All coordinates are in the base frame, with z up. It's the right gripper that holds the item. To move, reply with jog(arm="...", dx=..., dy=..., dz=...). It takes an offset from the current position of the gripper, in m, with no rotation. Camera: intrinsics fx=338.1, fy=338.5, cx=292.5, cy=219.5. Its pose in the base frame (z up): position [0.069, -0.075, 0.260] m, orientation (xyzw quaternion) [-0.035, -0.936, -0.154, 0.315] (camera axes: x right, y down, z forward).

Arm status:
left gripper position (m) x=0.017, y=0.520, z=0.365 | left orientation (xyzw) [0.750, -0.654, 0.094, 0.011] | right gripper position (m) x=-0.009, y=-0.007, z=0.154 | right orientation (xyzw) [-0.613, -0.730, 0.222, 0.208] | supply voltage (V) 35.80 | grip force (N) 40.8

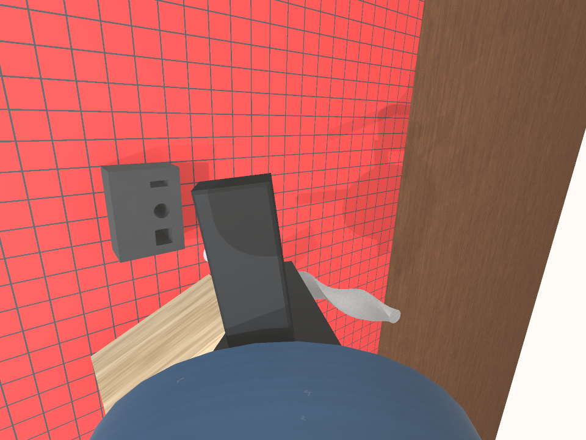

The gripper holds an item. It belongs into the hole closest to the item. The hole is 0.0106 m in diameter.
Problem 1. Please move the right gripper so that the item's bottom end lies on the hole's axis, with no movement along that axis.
jog(arm="right", dx=0.000, dy=-0.002, dz=0.000)

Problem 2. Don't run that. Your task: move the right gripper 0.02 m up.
jog(arm="right", dx=0.000, dy=0.000, dz=0.020)
